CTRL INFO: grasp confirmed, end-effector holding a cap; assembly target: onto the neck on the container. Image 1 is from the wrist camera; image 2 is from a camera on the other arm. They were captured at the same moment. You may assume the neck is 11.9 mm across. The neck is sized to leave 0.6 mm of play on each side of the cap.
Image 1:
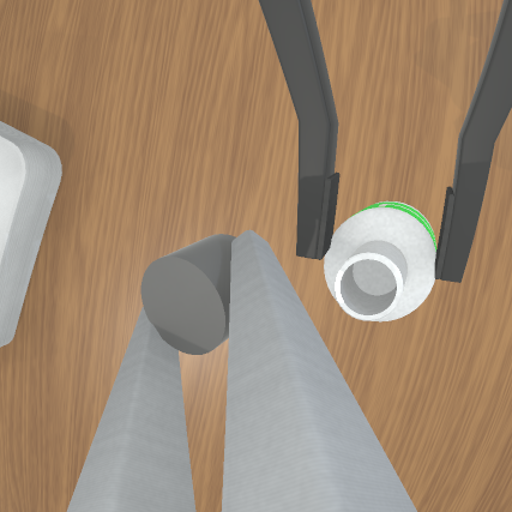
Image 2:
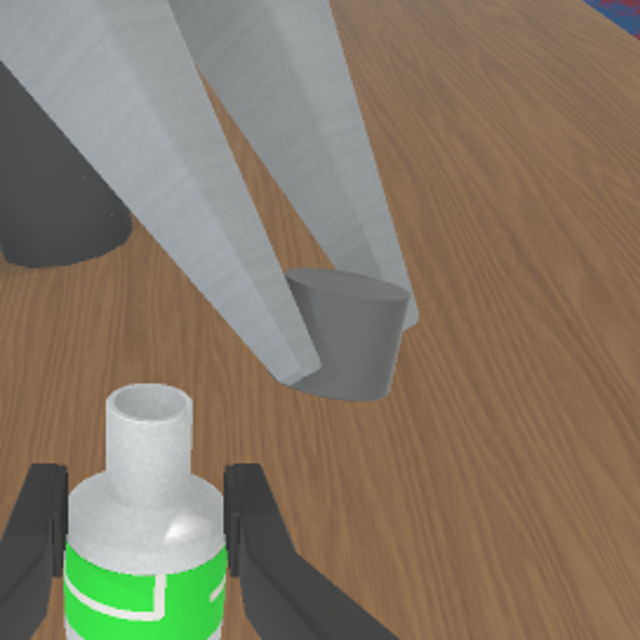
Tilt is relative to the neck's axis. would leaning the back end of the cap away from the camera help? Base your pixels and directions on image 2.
no
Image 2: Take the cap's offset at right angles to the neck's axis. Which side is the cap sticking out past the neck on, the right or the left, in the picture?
right
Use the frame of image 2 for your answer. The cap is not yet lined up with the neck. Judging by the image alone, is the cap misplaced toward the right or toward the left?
Toward the right
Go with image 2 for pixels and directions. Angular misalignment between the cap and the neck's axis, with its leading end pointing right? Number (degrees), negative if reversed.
-6
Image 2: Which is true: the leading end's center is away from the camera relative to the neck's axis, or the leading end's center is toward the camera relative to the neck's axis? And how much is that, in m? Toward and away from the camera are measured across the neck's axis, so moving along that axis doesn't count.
Away, 0.0054 m
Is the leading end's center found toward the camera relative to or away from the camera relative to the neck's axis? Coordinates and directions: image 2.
Away
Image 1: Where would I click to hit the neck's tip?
[368, 287]
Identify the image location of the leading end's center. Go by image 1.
[228, 278]
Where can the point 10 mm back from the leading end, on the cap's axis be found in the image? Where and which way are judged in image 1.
[195, 298]
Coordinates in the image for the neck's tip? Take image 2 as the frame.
[149, 401]
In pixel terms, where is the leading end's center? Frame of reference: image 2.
[327, 381]
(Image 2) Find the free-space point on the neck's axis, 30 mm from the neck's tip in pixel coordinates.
[155, 187]
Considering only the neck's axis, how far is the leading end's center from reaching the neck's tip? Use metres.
0.0022 m
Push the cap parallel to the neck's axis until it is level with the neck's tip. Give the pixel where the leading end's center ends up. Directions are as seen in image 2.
[325, 395]
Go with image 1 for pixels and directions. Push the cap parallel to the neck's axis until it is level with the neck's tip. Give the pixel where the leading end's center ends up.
[234, 276]
